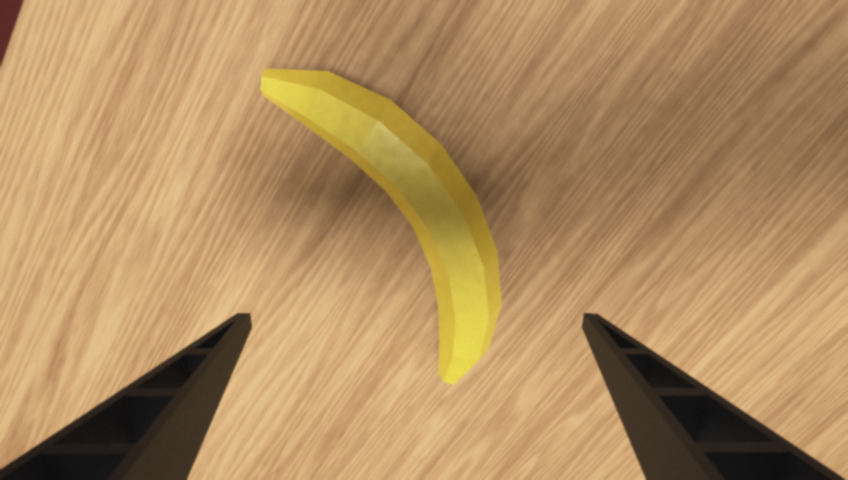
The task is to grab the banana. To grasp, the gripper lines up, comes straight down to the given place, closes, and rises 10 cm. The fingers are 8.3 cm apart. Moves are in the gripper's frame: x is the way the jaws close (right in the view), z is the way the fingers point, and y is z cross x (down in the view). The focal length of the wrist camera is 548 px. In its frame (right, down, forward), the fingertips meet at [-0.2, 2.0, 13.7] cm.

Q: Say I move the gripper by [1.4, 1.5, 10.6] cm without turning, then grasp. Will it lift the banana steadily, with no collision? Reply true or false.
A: false

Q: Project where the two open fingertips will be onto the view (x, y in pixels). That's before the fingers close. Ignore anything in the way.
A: [354, 227] and [542, 227]
